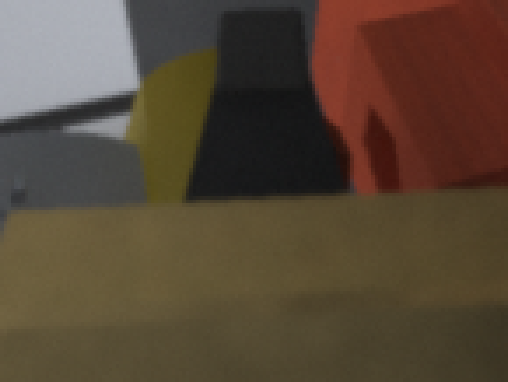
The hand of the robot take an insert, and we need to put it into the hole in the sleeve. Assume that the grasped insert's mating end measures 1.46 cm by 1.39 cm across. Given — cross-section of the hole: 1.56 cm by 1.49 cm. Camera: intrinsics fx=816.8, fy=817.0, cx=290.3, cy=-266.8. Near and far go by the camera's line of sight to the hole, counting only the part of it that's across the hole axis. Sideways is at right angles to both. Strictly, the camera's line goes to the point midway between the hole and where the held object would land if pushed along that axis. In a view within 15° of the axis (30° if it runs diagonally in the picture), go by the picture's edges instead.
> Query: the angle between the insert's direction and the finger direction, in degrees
72°
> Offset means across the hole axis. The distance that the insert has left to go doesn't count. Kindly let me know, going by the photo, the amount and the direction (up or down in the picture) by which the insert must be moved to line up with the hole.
Down, 1 mm
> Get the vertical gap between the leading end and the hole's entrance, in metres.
0.010 m
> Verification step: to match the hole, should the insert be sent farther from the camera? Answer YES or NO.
YES
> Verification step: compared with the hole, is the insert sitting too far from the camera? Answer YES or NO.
NO
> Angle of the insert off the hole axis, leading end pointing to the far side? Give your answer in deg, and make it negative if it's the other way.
+8
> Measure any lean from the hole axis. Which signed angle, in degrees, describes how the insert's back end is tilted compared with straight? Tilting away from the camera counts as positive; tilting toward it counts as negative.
-8°
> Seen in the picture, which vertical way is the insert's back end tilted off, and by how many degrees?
Up, 5°
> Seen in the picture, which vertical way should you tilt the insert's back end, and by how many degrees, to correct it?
Down, 5°
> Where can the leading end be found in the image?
[341, 159]
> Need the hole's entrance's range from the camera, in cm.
15.0 cm
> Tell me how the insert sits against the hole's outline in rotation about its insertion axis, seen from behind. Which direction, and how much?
Clockwise, 9 degrees
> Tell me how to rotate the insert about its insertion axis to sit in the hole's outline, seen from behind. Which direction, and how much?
Counterclockwise, 9 degrees
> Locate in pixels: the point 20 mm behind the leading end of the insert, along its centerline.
[211, 180]
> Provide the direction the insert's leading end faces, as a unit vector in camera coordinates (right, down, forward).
[0.92, 0.05, 0.38]
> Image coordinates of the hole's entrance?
[381, 157]
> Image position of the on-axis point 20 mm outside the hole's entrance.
[263, 189]
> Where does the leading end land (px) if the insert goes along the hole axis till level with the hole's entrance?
[401, 143]
